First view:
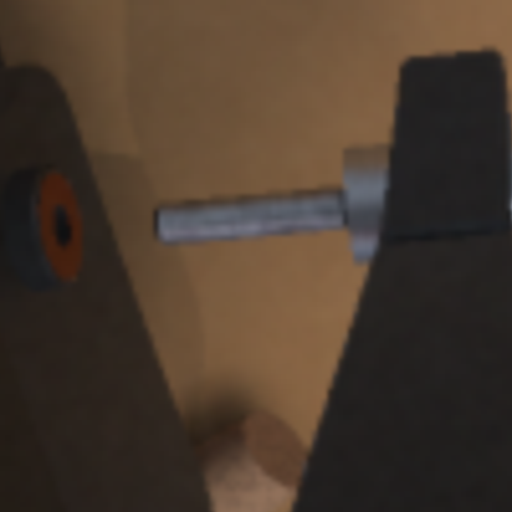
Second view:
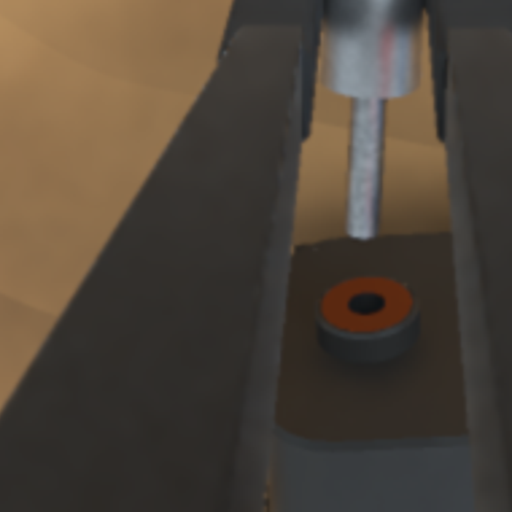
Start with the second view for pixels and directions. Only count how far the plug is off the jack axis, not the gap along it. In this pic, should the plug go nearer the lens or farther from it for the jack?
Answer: Farther
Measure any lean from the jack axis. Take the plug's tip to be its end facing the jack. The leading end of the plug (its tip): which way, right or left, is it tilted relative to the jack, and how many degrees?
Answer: Left, 6°
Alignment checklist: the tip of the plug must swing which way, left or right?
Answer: right
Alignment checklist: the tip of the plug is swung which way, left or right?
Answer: left
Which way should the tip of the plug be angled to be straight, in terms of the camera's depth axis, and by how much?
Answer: Away from the camera, 5°
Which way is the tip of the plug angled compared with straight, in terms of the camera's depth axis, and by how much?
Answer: Toward the camera, 5°
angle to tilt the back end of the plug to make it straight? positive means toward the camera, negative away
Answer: +5°
